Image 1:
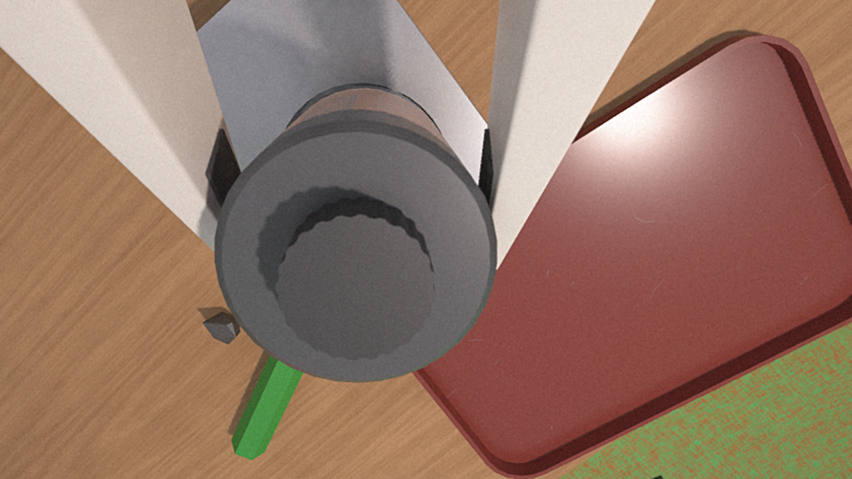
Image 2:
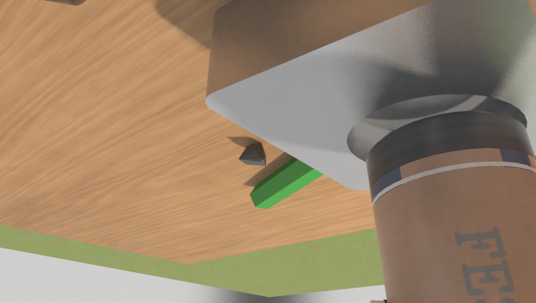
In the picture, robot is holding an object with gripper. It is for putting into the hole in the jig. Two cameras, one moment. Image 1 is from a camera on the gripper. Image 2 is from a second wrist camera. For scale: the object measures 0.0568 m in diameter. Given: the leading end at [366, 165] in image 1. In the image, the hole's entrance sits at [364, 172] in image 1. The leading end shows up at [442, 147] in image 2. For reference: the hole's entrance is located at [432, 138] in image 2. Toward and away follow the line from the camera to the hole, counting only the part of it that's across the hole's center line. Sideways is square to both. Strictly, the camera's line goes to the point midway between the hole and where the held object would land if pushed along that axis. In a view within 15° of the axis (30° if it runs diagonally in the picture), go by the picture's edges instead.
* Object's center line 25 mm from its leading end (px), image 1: [365, 181]
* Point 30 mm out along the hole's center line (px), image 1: [354, 195]
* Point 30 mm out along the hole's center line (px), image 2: [441, 213]
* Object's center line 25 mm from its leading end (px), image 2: [456, 211]
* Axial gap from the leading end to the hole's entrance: 6 mm
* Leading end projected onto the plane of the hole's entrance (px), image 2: [440, 133]
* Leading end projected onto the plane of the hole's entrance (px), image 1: [368, 162]

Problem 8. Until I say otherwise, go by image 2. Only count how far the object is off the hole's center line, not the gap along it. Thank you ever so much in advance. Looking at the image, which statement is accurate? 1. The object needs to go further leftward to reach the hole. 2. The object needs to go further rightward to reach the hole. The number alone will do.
1

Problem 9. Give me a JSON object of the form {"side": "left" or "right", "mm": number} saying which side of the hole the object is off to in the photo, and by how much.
{"side": "right", "mm": 3}

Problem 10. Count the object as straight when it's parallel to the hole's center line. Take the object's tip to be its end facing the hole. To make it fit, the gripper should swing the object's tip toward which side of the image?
Right

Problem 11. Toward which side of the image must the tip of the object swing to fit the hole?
Right

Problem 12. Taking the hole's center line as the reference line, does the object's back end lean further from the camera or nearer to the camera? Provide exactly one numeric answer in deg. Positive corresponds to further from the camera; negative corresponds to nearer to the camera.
0

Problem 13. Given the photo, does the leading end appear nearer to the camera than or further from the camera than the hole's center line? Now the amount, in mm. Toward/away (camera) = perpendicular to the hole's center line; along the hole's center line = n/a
3 mm nearer

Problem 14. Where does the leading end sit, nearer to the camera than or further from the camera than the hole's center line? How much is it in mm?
3 mm nearer

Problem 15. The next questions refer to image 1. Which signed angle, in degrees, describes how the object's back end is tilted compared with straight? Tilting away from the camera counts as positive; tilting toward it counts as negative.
-4°

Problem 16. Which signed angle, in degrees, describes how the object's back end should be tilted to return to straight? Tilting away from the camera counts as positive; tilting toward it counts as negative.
+4°
